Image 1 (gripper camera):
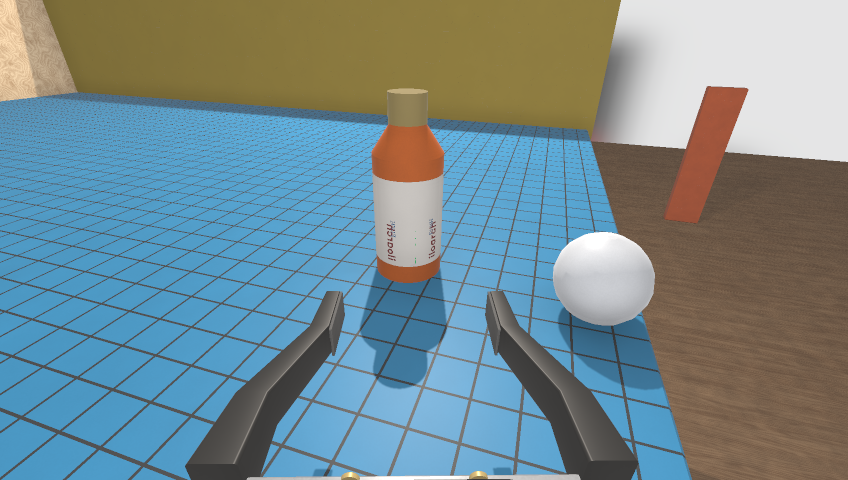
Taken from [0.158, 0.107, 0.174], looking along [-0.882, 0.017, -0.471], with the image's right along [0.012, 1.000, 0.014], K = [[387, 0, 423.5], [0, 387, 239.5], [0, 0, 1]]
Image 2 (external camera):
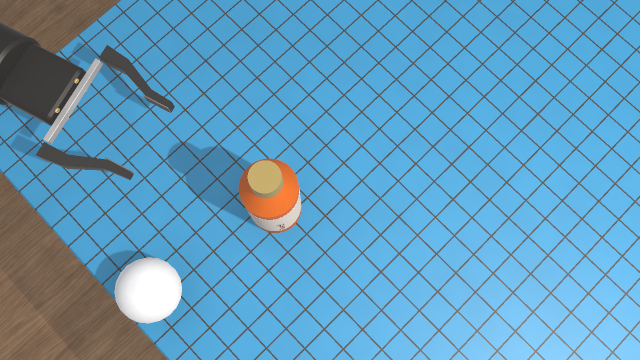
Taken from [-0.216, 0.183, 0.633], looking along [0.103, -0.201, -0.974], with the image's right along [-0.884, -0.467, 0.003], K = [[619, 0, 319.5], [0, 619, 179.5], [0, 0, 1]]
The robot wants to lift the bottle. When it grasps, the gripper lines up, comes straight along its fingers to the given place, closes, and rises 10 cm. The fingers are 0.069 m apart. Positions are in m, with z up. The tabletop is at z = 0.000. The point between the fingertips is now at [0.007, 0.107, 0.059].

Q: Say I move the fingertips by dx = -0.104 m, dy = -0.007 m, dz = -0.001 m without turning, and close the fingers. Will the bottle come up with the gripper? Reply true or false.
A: false

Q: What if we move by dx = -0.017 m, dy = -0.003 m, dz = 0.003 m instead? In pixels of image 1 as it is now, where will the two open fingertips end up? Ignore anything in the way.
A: [342, 278] and [475, 278]

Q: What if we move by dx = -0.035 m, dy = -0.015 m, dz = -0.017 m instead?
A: [331, 289] and [449, 289]

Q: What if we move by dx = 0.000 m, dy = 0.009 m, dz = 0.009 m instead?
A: [360, 287] and [506, 287]

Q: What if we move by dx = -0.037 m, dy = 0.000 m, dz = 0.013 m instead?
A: [353, 243] and [478, 243]

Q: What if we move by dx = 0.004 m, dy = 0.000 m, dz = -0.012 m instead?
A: [344, 328] and [485, 327]

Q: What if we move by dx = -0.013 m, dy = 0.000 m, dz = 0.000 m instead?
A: [348, 287] and [482, 288]

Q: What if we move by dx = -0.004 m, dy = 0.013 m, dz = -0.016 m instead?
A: [373, 322] and [506, 322]
